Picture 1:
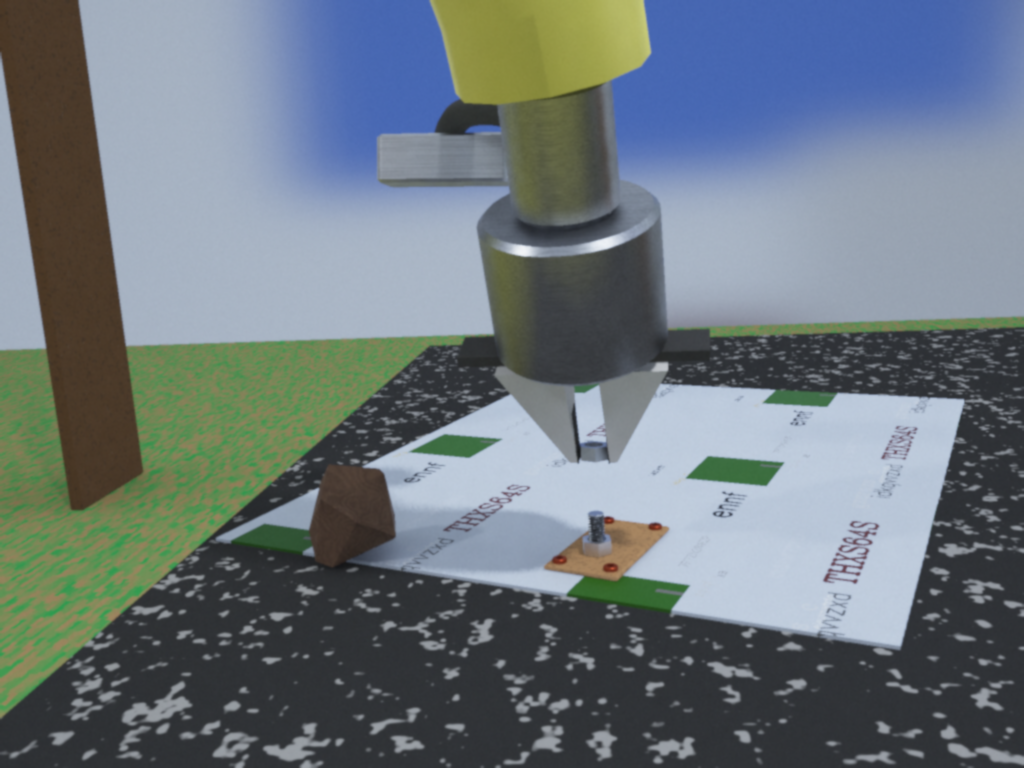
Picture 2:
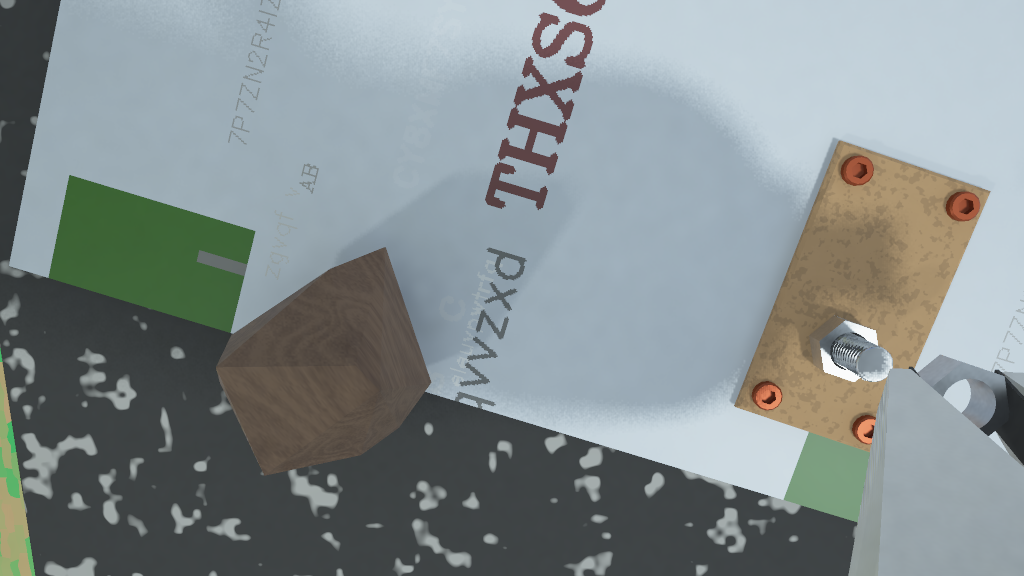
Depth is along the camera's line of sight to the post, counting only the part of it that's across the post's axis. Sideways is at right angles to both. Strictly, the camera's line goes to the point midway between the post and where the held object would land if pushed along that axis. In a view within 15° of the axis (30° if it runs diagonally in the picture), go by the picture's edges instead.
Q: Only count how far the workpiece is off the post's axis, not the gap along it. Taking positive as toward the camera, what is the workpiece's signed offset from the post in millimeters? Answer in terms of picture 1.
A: -1 mm
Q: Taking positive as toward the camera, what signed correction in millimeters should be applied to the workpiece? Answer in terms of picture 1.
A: +1 mm
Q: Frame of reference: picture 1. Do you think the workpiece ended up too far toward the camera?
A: No
